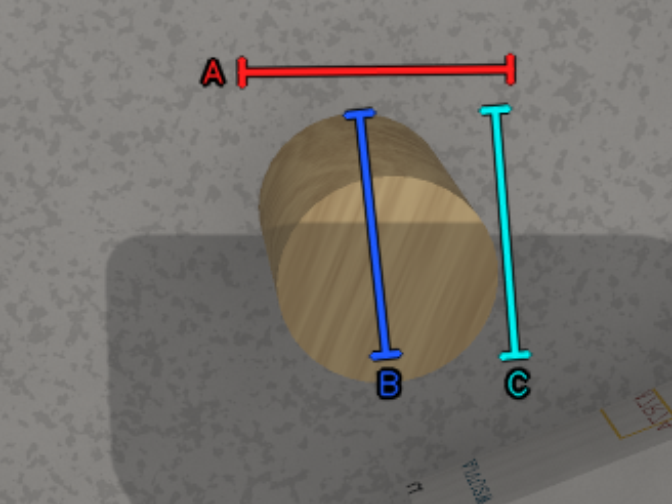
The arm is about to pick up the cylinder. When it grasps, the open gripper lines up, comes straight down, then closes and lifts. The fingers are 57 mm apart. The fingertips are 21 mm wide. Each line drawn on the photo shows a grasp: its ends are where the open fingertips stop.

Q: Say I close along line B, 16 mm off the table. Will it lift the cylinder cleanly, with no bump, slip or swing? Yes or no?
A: Yes
